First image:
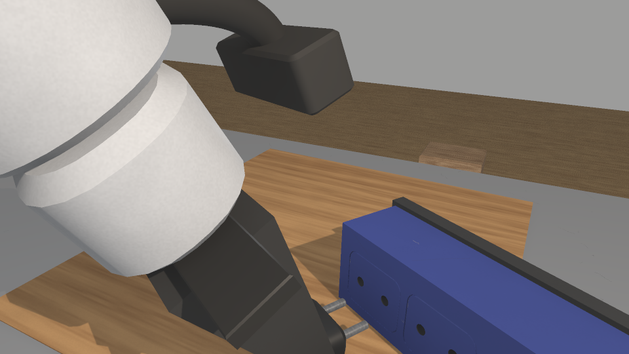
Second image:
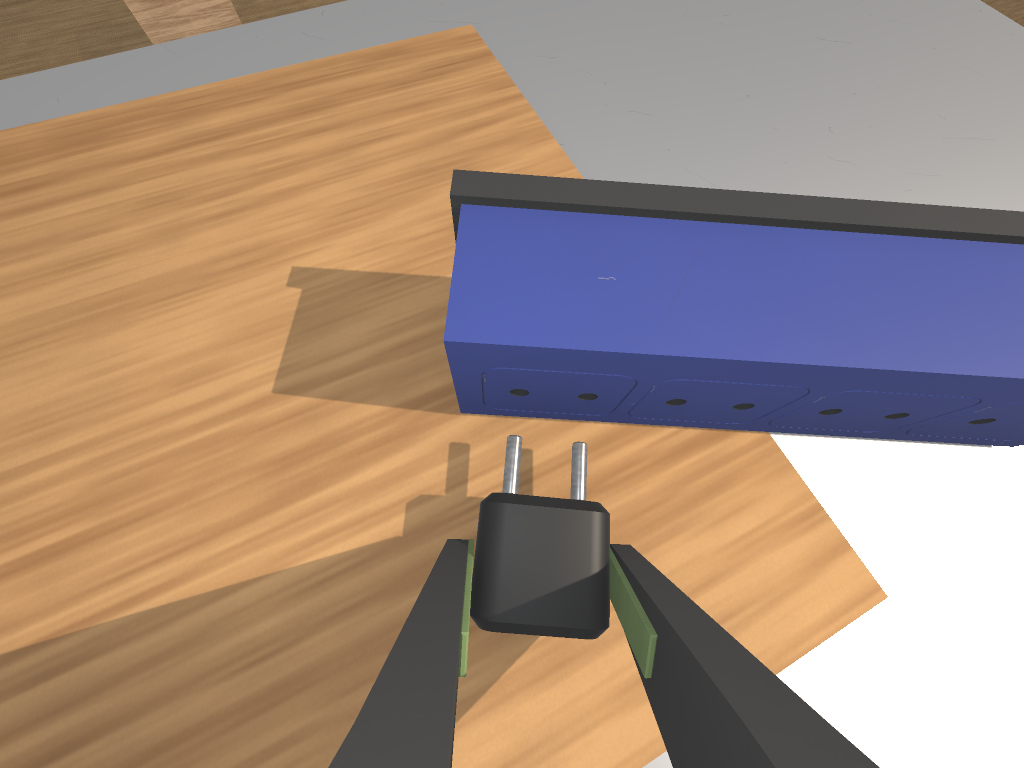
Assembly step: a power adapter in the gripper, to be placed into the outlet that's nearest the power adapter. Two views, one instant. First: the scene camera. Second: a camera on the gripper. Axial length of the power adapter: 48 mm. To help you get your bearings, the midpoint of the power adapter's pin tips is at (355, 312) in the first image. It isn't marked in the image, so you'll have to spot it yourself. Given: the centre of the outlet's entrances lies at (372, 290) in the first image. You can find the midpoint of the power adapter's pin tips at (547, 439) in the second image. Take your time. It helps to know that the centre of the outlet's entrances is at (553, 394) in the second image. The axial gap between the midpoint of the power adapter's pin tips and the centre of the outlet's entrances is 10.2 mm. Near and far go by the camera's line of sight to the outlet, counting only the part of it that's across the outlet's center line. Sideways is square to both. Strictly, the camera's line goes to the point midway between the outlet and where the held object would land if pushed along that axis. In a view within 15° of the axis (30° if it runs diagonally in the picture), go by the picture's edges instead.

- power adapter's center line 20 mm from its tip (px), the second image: (543, 511)
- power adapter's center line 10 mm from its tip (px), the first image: (339, 320)

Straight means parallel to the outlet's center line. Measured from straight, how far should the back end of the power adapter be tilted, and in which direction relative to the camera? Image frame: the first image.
3°, toward the camera

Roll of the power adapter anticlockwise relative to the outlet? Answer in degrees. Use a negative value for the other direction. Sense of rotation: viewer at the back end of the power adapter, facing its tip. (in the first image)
-3

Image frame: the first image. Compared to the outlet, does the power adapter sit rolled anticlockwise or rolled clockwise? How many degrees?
3 deg clockwise

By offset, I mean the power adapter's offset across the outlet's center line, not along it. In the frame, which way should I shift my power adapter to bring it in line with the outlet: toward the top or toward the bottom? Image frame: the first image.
top

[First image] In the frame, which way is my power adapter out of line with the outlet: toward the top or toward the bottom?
bottom
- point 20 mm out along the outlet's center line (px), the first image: (341, 304)
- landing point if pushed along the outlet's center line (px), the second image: (548, 406)

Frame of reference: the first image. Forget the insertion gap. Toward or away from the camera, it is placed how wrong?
Too far away from the camera

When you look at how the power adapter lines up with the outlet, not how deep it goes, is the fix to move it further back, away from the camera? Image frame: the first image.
No
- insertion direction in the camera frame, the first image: [0.83, -0.21, 0.52]
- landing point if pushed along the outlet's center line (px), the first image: (370, 305)

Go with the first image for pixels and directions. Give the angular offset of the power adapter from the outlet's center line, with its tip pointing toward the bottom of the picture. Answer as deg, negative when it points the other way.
-1
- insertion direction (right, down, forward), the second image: [0.05, -0.92, 0.38]
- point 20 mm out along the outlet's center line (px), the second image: (552, 467)
